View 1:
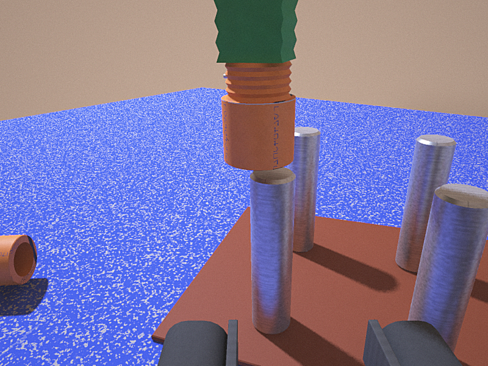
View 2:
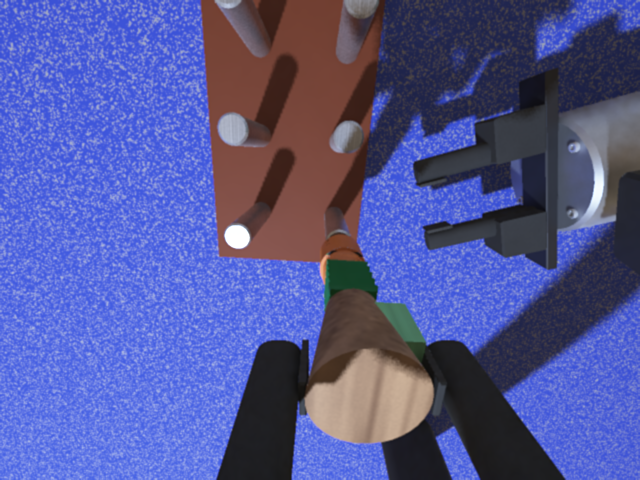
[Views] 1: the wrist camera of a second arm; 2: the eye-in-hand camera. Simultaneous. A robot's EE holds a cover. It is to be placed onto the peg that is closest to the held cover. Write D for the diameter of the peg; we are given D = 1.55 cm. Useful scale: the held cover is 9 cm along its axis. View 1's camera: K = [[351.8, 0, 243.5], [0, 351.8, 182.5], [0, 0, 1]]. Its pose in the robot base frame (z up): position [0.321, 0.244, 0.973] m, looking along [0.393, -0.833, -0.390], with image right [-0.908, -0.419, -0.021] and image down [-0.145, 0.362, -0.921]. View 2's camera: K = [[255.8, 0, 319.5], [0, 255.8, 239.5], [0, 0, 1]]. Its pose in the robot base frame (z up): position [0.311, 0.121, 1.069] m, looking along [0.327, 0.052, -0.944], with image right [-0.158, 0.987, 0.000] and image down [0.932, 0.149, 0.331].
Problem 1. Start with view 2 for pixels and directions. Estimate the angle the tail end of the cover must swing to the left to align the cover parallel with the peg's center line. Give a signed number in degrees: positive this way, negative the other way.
0

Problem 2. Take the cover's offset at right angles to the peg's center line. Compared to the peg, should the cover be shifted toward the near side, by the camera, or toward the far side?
Toward the near side, 4.7 mm.

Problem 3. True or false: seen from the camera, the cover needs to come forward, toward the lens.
True

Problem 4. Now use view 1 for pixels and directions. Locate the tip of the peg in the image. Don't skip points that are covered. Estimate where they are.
[272, 172]

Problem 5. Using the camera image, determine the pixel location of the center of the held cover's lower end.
[258, 158]

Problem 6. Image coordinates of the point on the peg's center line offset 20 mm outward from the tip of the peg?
[273, 113]

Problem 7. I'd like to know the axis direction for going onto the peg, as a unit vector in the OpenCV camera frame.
[0.02, 0.92, 0.39]

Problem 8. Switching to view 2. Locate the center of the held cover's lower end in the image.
[340, 253]

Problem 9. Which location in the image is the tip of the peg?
[339, 243]

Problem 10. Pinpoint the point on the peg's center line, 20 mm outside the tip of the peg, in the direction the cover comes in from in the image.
[341, 256]

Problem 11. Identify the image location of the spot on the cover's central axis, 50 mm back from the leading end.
[349, 303]

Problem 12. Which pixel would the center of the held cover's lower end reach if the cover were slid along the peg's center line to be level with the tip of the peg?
[339, 250]

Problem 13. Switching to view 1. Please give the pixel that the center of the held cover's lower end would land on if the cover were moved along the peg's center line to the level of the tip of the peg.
[258, 171]
